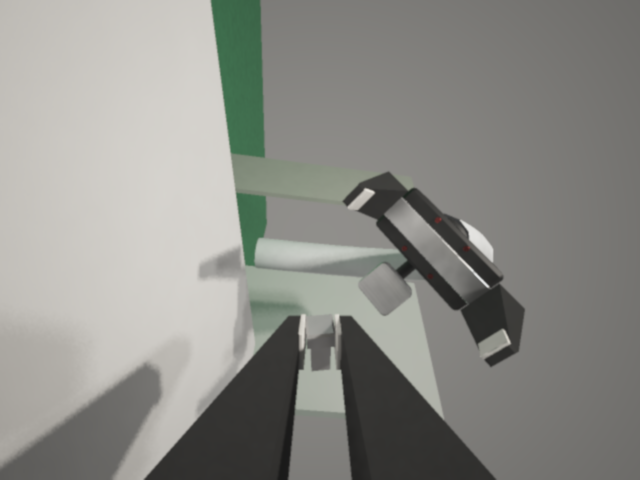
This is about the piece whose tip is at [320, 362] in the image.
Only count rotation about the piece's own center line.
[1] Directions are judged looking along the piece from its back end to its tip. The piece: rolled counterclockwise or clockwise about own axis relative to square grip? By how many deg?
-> Counterclockwise, 6 deg
